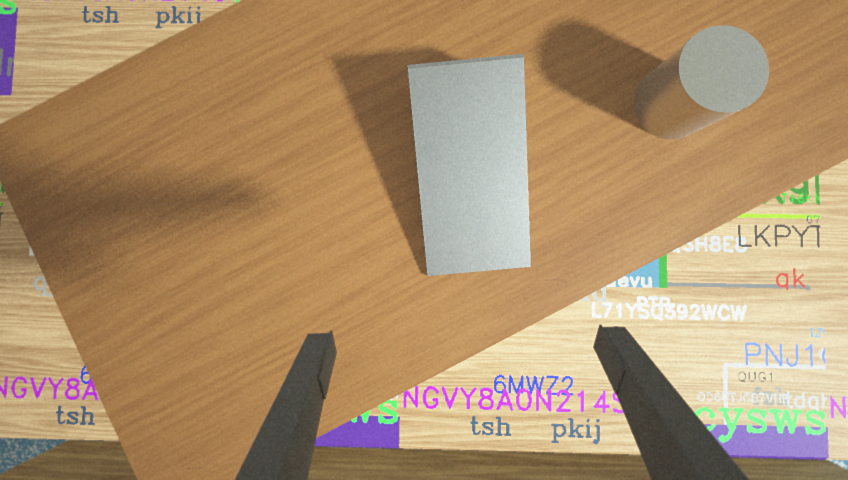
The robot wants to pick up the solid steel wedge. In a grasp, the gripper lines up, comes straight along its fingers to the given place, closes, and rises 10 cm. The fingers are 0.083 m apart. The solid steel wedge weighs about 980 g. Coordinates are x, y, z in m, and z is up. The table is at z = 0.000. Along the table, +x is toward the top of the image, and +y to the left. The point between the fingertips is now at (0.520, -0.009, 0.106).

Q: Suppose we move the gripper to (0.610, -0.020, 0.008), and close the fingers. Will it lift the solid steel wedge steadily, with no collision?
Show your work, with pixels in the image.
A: Open fingertips: (395, 149) and (539, 145)
Their height above the table: 0.008 m
Way in: clear.
The fingers overlap it by 0.018 m from their tips.
Width at the pads: 0.060 m
Once gripped, the pads press on it head-on.
Weight: about 980 g
Center of mass: (468, 147)
The pads can hold that.
Answer: Yes

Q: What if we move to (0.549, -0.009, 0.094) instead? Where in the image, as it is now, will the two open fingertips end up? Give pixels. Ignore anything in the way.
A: (344, 250) and (579, 244)

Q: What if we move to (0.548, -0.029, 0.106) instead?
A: (395, 253) and (655, 246)

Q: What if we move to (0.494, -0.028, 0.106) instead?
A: (392, 423) and (658, 418)
